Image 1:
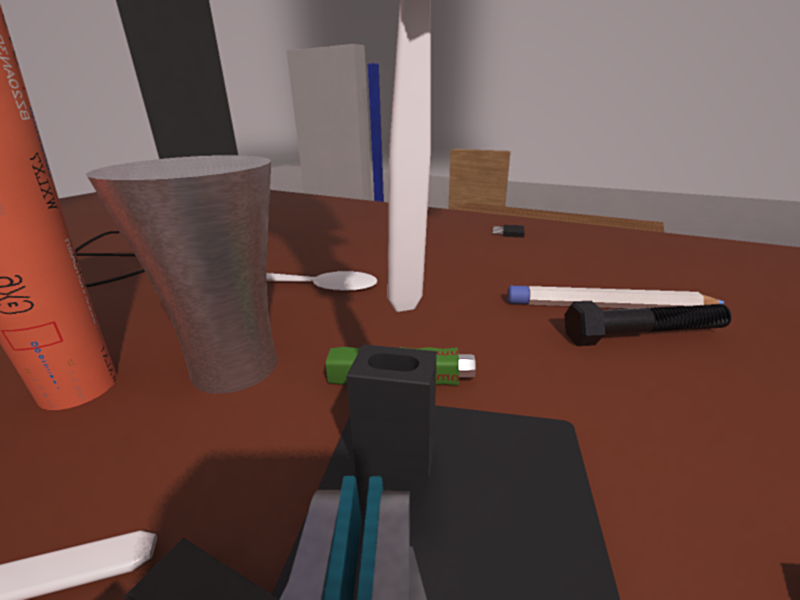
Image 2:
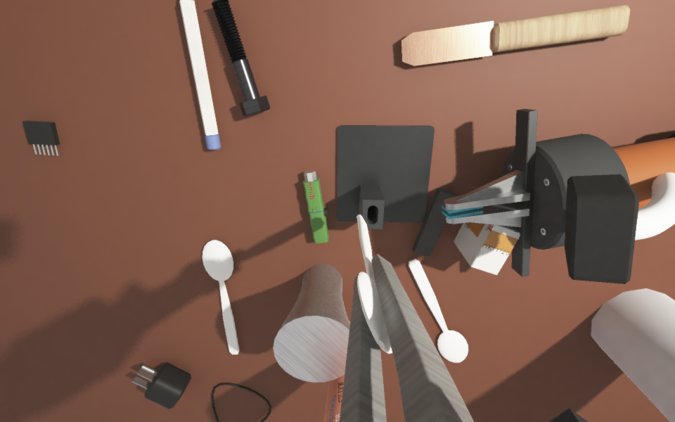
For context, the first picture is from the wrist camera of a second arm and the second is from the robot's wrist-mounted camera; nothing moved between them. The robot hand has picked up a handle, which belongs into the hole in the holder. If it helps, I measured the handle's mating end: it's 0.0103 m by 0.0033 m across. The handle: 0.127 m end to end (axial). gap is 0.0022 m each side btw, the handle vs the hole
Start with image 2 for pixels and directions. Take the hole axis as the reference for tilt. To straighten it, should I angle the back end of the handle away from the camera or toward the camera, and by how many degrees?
Away from the camera, 2.5 degrees

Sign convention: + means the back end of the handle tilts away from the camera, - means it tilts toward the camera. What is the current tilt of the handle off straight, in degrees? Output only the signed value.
-2.5

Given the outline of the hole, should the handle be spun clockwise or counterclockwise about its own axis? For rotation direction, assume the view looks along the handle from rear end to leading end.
clockwise

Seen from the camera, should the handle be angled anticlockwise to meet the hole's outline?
No

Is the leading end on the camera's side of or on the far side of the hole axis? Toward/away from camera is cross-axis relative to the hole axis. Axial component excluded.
camera's side

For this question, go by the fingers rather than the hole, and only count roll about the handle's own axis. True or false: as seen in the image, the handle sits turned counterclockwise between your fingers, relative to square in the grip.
False

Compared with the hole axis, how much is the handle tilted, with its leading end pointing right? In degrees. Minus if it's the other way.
-0.7

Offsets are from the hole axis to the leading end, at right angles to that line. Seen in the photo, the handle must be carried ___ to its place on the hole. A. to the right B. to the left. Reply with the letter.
A

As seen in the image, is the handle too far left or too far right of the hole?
Too far left
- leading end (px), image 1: (404, 308)
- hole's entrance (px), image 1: (393, 362)
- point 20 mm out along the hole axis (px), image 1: (391, 298)
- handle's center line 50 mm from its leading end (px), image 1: (411, 118)
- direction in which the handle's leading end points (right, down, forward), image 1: [-0.02, 0.89, 0.46]
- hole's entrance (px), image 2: (372, 215)
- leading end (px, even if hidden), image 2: (361, 219)
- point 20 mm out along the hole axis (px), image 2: (375, 225)
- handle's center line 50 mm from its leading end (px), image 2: (366, 249)
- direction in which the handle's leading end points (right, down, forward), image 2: [0.03, -0.32, 0.95]
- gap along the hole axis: 12.7 mm
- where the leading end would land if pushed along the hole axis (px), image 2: (360, 212)
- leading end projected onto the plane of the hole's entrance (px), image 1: (405, 345)
